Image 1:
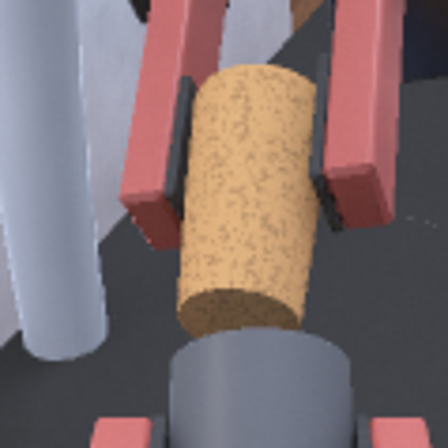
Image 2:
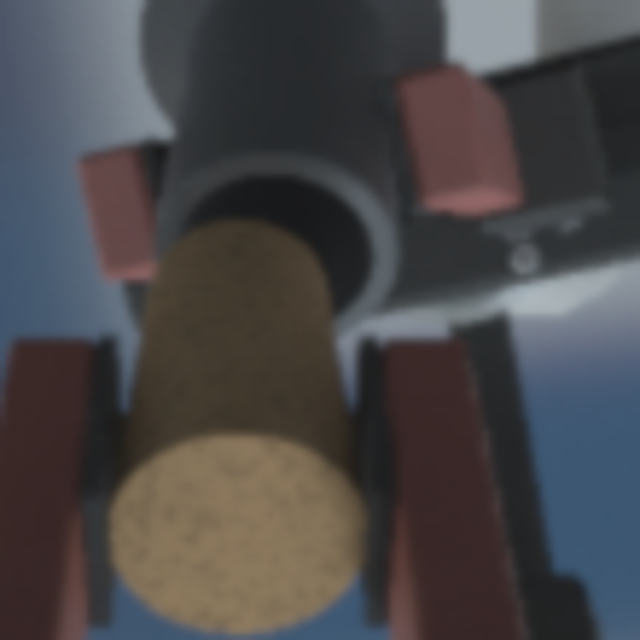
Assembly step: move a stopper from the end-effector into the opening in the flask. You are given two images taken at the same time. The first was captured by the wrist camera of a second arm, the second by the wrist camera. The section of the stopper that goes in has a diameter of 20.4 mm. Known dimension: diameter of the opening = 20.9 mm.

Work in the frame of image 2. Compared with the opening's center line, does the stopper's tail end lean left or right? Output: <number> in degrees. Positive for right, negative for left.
3
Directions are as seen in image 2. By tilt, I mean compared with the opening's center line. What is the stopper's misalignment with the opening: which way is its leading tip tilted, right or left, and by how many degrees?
Left, 3 degrees
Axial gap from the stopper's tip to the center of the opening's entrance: 8 mm
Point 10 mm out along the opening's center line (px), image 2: (270, 315)
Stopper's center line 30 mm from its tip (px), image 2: (238, 482)
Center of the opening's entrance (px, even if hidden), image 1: (260, 366)
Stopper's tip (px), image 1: (238, 321)
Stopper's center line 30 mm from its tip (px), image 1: (257, 152)
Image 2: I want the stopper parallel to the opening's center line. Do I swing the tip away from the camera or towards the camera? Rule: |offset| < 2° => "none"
Towards
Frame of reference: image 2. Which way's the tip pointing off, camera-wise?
Away from the camera.
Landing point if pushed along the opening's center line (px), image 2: (243, 255)
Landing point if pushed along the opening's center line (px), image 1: (238, 369)
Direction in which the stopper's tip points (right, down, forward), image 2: [-0.01, -0.60, 0.80]
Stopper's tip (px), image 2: (238, 298)
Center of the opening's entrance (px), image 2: (275, 257)
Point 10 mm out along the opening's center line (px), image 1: (260, 302)
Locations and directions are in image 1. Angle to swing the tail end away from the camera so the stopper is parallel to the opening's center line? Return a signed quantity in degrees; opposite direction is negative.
-4
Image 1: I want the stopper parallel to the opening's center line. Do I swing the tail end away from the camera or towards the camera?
Towards
